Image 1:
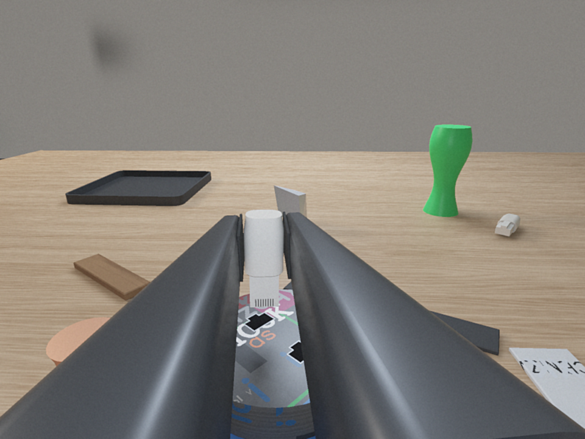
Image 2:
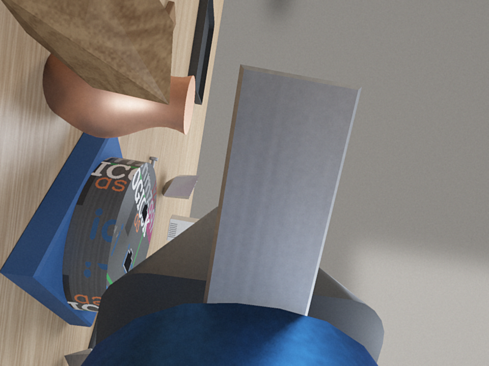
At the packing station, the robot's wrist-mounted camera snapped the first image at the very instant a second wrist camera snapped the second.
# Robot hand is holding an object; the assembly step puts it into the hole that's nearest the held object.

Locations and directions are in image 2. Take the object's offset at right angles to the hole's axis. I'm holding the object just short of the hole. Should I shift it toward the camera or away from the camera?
I should shift it away from the camera.
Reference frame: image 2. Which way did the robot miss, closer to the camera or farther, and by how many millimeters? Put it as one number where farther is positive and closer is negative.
-6.7 mm
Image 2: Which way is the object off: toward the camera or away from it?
Toward the camera, 6.7 mm.
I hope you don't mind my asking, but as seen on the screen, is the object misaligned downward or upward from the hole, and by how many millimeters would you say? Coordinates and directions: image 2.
Downward, 5.3 mm
